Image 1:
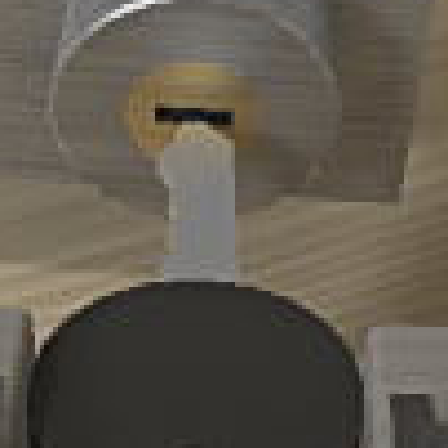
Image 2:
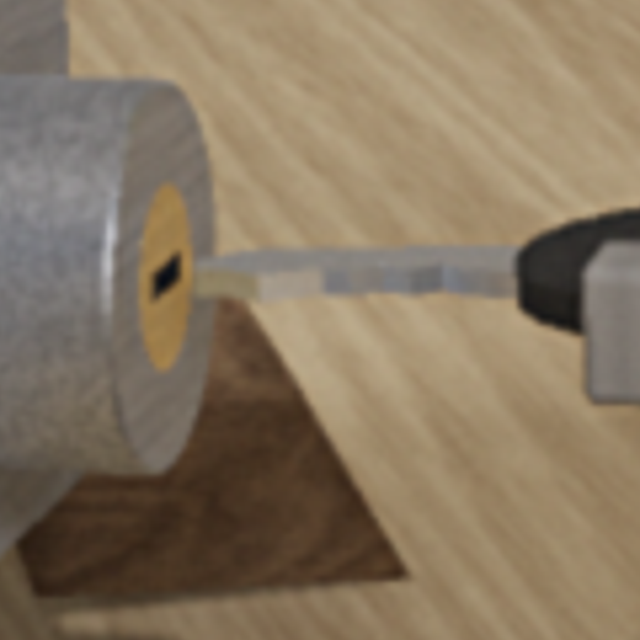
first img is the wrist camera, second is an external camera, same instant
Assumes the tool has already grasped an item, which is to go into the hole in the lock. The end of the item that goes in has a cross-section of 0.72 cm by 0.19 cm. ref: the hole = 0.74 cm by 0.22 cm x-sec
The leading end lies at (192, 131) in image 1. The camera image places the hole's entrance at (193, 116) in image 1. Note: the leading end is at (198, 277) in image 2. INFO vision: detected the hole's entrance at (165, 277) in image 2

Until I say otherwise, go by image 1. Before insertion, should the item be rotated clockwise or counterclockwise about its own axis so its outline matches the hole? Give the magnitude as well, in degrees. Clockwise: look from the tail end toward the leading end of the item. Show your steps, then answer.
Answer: Across its leading end, its midline runs from (181, 131) to (204, 131)
Matched to the hole, that would run from (181, 130) to (204, 131)
So it's rolled about 2° counterclockwise
Answer: 2 degrees clockwise
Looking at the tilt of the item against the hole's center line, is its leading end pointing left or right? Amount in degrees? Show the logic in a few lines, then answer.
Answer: Leading end at (192, 131)
30 mm back along its center line: (195, 355)
If it were straight, that would be at (176, 365)
The difference has a component of 18.3 px right
At about 12.69 px/mm, that's 18.3 / 12.69 = 1.4 mm
Its tail end leans asin(1.4 / 30) = 3° that way, so its leading end points left
Answer: 3 degrees left
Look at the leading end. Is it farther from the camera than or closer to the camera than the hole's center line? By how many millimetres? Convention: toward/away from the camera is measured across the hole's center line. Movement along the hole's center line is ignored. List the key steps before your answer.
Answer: Image 1: leading end at (192, 131), hole at (193, 116)
Image 2: leading end at (198, 277), hole at (165, 277)
Let g be the gap along the axis, d the offset away from image 1's camera, and s the offset to the right in image 1
s ≈ 0.0 mm
In image 1 it looks 1.4 mm out along the axis: 0.62 g + 0.78 d = 1.4
In image 2 it looks 2.3 mm out along the axis: 0.96 g + 0.07 d + 0.26 s = 2.3
Solving: g = 2.4 mm, d = -0.1 mm
Answer: 0.1 mm closer
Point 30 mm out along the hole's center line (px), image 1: (177, 345)
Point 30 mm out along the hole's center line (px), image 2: (589, 294)
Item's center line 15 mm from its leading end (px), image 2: (410, 273)
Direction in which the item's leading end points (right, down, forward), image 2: [-0.94, 0.04, 0.35]
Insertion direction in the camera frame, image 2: [-0.92, -0.02, 0.39]
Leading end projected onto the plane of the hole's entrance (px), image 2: (165, 275)
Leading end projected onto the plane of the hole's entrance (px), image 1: (193, 115)
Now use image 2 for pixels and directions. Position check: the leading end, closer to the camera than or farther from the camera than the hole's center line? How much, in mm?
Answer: 0.0 mm
